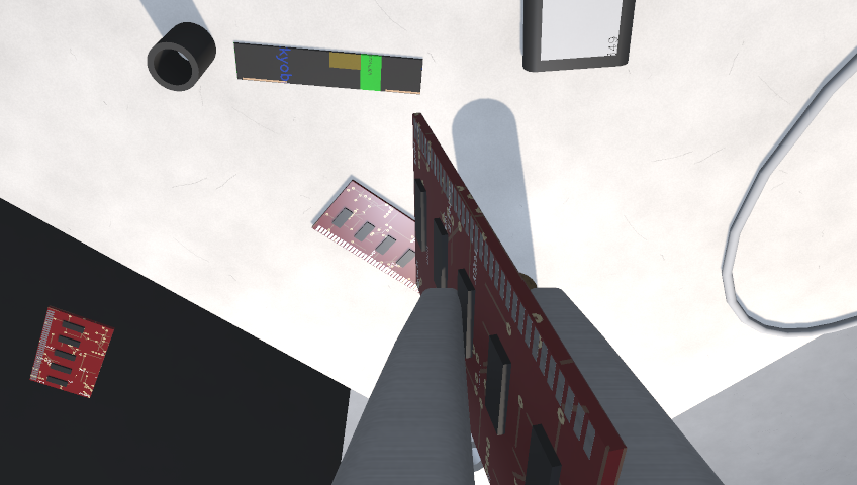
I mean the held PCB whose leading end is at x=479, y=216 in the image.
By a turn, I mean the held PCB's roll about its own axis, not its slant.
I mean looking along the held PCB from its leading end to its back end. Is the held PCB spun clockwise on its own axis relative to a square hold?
No
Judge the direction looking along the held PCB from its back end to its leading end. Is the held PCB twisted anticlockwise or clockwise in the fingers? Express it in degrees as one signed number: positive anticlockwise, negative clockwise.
-14
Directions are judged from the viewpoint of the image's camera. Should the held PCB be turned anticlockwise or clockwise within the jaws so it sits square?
Clockwise
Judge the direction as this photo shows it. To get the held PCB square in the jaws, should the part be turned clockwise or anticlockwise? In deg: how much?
14° clockwise
